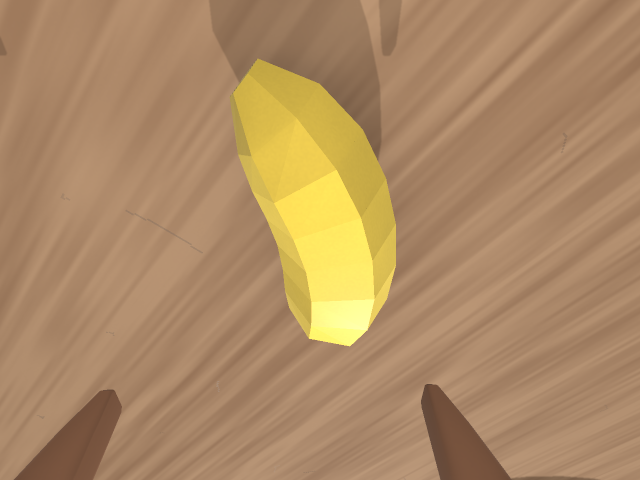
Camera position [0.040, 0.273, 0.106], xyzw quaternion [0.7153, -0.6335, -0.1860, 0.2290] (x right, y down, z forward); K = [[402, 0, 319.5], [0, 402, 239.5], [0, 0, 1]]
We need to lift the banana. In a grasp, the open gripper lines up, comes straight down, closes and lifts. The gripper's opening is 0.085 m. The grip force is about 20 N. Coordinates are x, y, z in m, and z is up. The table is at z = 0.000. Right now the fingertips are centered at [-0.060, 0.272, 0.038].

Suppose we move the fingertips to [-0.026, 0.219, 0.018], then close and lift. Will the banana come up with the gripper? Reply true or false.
false

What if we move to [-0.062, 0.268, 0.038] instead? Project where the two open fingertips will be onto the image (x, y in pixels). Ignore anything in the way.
[133, 402] and [434, 397]

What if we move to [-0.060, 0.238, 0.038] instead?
[242, 405] and [536, 400]
